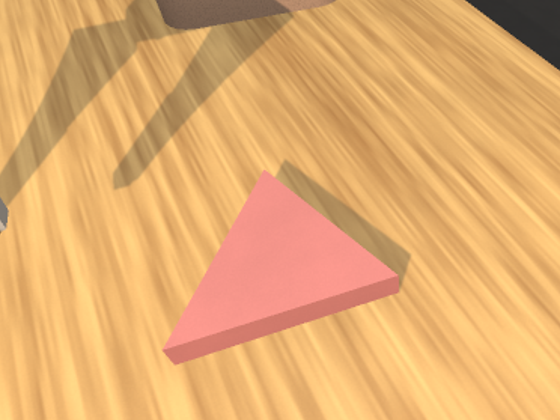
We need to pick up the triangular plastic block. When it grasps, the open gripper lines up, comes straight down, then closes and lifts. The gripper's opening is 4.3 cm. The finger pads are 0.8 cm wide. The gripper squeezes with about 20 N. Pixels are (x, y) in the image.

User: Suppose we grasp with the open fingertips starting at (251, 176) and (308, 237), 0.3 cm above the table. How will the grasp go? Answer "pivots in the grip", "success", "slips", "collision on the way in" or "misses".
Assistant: collision on the way in
